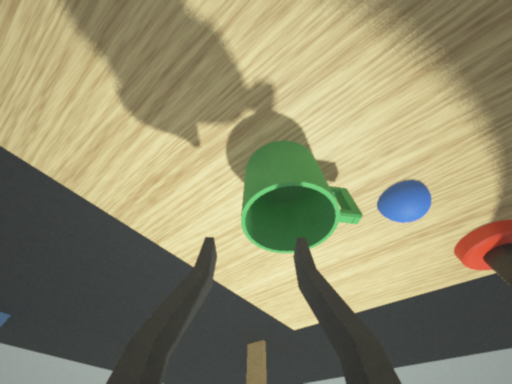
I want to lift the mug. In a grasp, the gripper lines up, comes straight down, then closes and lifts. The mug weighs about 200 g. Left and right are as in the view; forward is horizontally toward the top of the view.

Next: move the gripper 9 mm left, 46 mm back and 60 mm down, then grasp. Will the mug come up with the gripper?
No

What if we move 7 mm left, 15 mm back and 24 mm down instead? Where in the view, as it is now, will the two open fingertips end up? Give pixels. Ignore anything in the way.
(214, 235) and (280, 235)

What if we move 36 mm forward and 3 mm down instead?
(209, 205) and (300, 205)

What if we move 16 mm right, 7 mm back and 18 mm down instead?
(240, 234) and (310, 234)

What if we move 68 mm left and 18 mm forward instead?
(106, 229) and (192, 229)
